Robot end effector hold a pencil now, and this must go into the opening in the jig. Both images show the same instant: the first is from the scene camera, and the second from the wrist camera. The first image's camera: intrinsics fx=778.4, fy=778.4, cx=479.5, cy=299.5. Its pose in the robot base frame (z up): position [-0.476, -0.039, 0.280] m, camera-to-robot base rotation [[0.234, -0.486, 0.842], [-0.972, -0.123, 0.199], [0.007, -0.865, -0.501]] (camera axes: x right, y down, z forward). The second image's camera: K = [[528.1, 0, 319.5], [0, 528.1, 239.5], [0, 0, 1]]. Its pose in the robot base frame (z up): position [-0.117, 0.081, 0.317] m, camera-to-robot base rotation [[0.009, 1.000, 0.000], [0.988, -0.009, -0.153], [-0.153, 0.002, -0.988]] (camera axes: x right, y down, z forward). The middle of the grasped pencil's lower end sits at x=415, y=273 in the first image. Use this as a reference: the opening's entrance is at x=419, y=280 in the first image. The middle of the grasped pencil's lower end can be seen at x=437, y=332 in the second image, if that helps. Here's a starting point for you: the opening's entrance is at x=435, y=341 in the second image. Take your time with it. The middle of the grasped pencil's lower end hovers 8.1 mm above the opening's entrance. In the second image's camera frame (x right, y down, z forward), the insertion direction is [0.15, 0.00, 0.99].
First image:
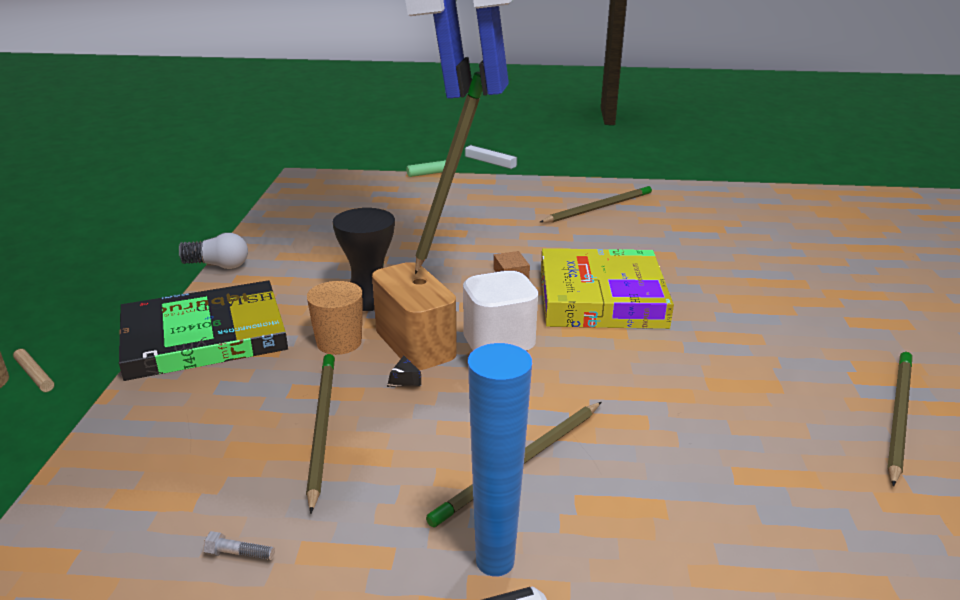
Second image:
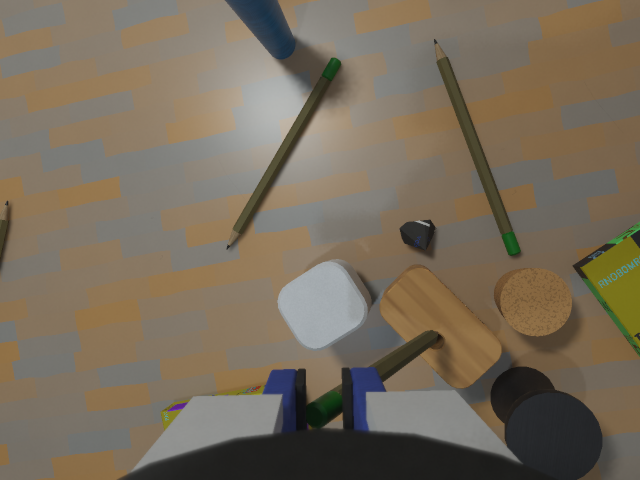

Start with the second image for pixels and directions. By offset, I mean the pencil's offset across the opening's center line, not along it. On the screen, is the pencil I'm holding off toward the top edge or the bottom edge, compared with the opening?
top
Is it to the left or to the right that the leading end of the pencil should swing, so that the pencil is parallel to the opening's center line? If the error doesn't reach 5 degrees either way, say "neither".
left
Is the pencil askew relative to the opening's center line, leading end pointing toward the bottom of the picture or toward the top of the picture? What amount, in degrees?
up, 1 degree
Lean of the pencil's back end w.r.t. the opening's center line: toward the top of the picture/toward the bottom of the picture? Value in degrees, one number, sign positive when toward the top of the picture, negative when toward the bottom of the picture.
-1
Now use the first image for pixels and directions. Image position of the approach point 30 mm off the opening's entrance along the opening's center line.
x=418, y=237
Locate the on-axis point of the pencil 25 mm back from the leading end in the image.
x=426, y=240
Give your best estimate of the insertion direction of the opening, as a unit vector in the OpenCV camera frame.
[-0.01, 0.87, 0.50]
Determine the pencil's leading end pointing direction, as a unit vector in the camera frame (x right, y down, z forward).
[-0.31, 0.79, 0.53]
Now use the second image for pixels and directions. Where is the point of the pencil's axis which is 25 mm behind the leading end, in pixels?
x=423, y=341
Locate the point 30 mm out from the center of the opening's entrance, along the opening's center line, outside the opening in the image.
x=439, y=354
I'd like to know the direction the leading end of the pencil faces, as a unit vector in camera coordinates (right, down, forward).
[0.45, -0.02, 0.89]
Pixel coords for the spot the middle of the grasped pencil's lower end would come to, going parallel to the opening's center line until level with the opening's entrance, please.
x=436, y=329
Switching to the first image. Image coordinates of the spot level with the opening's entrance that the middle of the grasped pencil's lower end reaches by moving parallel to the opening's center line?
x=415, y=285
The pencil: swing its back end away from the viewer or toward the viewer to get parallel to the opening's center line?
away
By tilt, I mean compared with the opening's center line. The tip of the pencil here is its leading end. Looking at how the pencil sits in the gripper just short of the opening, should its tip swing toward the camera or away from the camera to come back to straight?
Its tip should swing 5° toward the camera.
